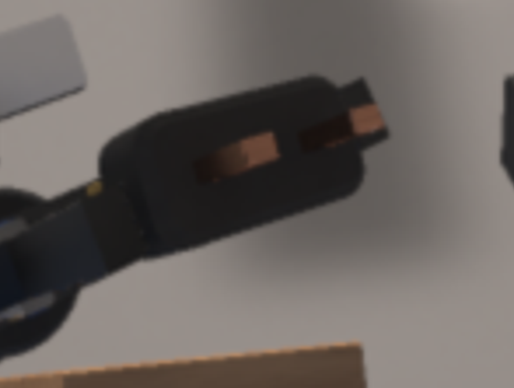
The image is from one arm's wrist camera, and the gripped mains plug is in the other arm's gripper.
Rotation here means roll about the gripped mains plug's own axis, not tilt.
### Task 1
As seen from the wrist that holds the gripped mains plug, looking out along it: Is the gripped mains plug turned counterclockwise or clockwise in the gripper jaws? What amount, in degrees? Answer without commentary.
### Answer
counterclockwise, 7 deg
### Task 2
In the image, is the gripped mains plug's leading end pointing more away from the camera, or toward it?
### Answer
toward
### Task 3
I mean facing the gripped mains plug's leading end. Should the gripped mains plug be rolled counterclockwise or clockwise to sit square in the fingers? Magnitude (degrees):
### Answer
counterclockwise, 7 deg
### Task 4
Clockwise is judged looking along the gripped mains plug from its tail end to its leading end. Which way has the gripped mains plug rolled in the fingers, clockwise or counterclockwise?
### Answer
counterclockwise
